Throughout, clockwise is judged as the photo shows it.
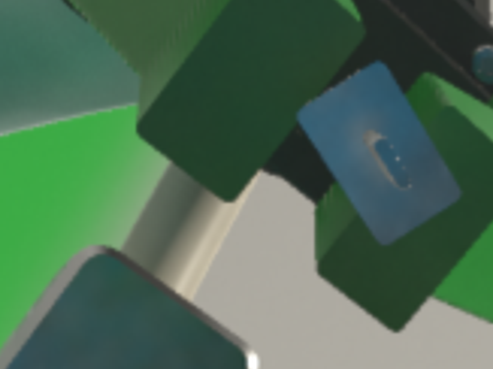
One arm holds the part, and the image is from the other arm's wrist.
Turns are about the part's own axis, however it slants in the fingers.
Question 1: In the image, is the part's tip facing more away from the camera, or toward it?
toward

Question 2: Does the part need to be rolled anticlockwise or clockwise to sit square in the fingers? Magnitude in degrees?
anticlockwise, 18.6°

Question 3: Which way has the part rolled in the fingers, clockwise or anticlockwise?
clockwise
